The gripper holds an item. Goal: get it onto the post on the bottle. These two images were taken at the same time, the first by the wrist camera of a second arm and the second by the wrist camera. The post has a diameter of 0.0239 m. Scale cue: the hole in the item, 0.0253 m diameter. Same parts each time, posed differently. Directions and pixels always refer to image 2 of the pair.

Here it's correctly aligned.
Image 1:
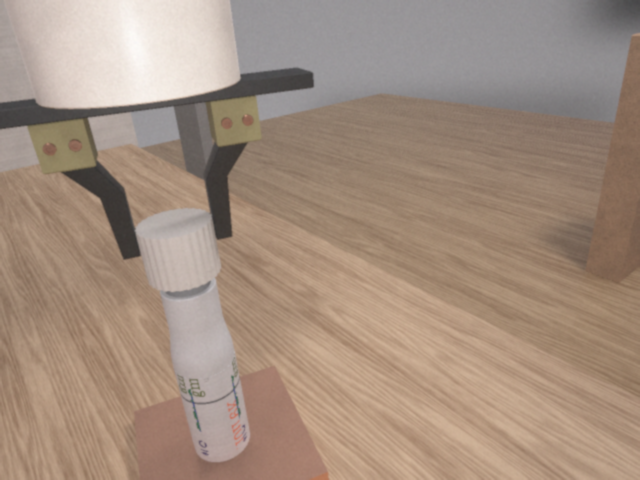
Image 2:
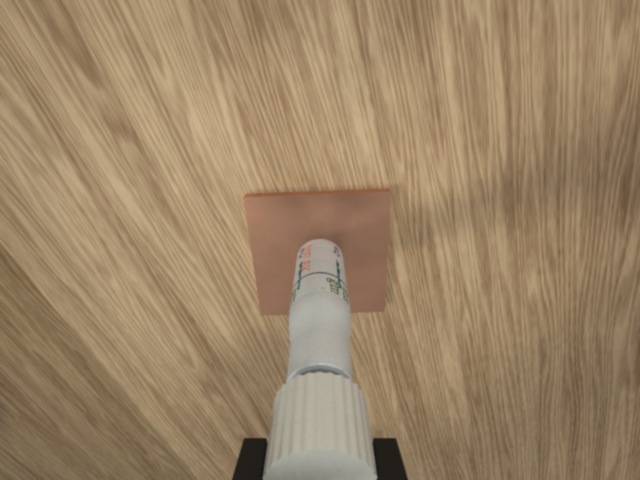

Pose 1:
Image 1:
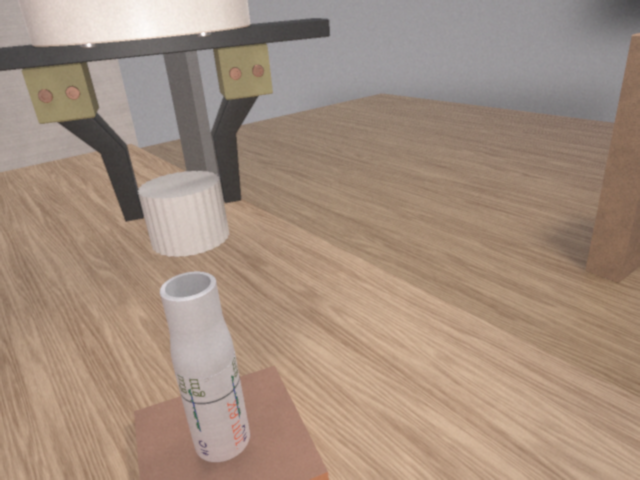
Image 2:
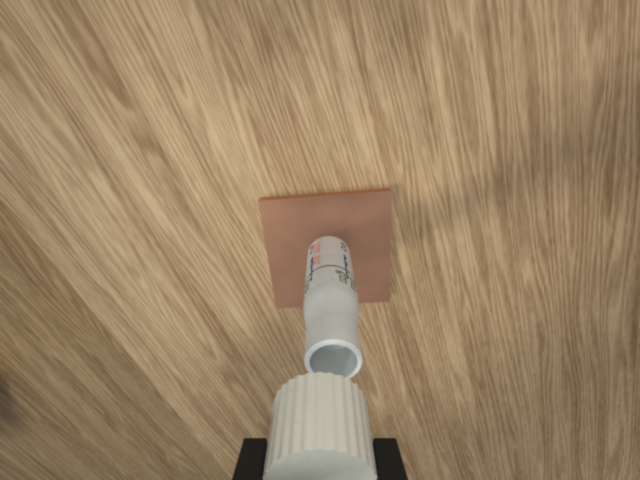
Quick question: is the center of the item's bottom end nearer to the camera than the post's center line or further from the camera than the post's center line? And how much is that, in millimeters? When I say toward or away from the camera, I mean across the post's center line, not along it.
nearer, 6.3 mm
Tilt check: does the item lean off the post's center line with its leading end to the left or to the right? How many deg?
left, 0.3 degrees

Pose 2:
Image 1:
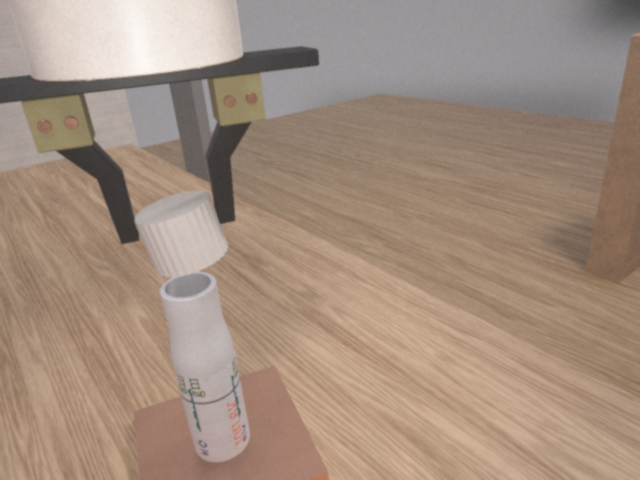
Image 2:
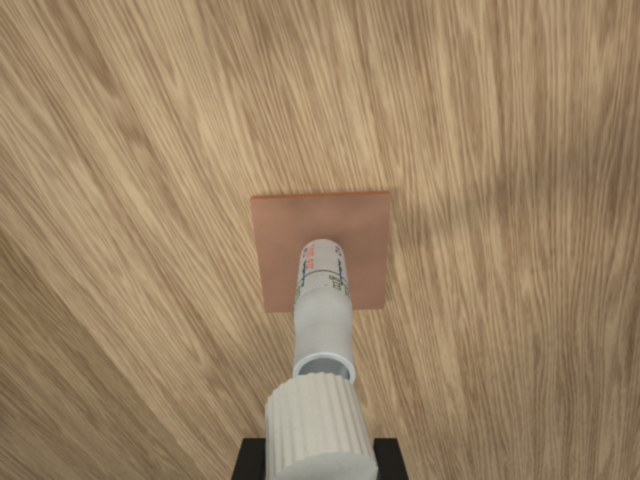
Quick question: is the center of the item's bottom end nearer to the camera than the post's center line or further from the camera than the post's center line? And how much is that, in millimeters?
nearer, 4.1 mm
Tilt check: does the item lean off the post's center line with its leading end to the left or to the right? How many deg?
left, 9.1 degrees

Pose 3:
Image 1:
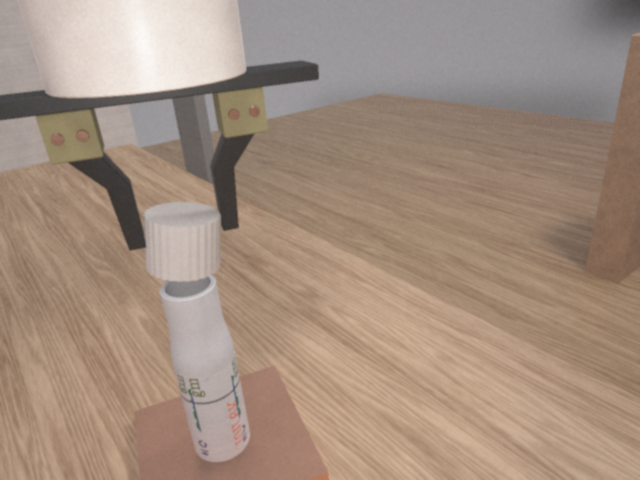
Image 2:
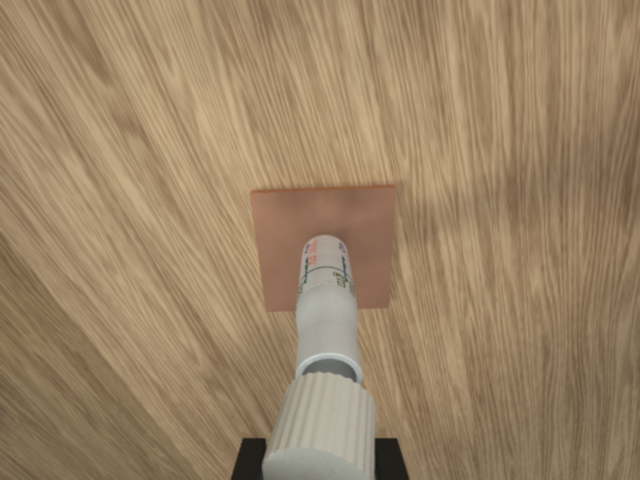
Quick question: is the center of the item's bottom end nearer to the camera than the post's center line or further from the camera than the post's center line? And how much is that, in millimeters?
further, 2.2 mm
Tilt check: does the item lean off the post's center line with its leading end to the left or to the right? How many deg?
right, 10.3 degrees

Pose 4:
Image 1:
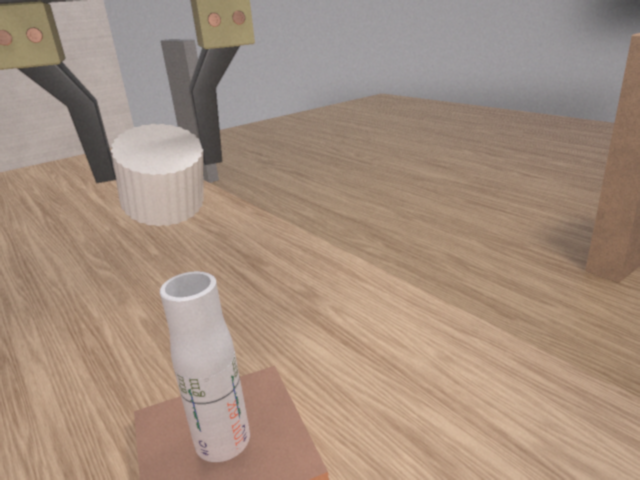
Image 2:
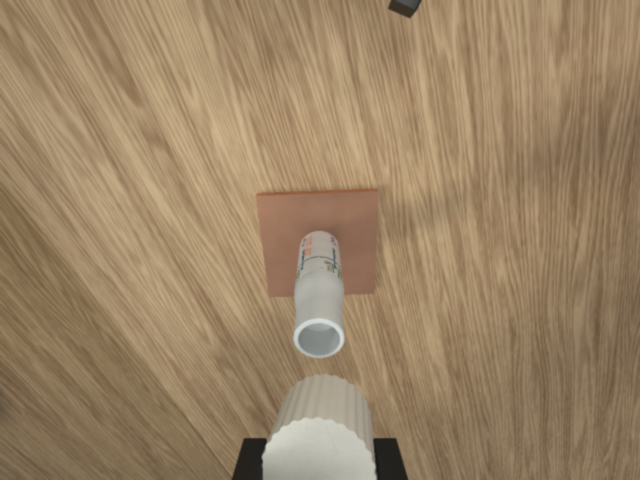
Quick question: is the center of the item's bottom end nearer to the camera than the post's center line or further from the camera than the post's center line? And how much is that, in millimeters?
nearer, 5.2 mm
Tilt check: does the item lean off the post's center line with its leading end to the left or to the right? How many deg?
right, 5.7 degrees
